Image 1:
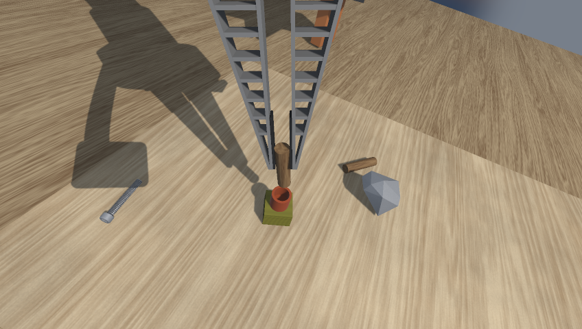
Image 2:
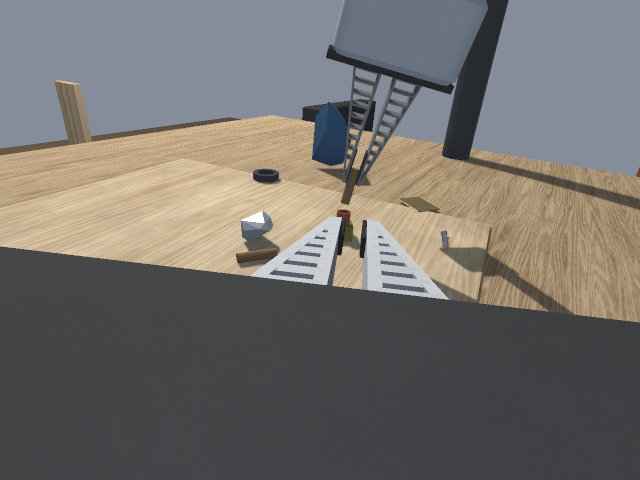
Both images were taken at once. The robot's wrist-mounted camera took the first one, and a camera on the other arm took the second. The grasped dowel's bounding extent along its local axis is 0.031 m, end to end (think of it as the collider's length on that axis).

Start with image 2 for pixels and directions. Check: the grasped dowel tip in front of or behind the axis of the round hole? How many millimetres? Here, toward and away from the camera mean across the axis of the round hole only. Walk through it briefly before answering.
Image 2: tip at [344, 203], round hole at [343, 211]
Image 1: tip at [284, 182], round hole at [281, 194]
Let g be the gap along the axis, d the offset away from image 2's camera, and s the offset to the right in image 2
s ≈ 0.3 mm
In image 2 it looks 7.3 mm out along the axis: 0.96 g + 0.3 d = 7.3
In image 1 it looks 7.1 mm out along the axis: 0.52 g - 0.85 d - 0.13 s = 7.1
Solving: g = 8.6 mm, d = -3.1 mm
=> 3.1 mm in front
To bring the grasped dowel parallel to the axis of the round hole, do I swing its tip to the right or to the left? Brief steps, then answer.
Tip at [344, 203]
30 mm back along its center line: [354, 170]
If it were straight, that would be at [347, 169]
The difference has a component of 6.9 px to the right
At about 1.17 px/mm, that's 6.9 / 1.17 = 5.9 mm
Its rear end leans asin(5.9 / 30) = 11° that way, so its tip points to the left
=> Right
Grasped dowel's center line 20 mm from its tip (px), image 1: [282, 162]
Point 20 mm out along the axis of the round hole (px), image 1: [287, 176]
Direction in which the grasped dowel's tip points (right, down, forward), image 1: [0.00, 0.60, 0.80]
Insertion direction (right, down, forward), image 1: [-0.19, 0.59, 0.78]
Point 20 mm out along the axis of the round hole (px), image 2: [345, 189]
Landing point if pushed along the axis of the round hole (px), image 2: [344, 212]
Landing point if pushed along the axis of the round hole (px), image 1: [282, 189]
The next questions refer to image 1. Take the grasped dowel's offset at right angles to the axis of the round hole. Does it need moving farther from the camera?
No.
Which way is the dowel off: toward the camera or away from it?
Away from the camera, 3.1 mm.
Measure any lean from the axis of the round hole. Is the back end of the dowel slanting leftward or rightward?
It slants leftward.
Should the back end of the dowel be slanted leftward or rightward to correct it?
It should be slanted rightward.
